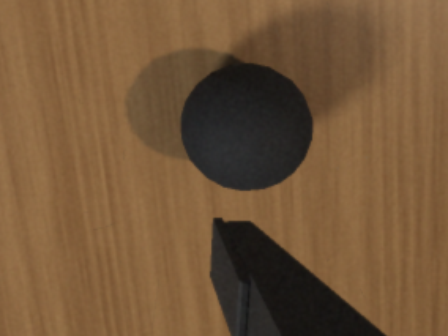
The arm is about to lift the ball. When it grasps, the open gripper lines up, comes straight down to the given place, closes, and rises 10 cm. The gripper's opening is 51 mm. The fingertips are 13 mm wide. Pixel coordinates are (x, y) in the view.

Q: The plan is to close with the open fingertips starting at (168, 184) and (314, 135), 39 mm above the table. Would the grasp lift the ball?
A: No.
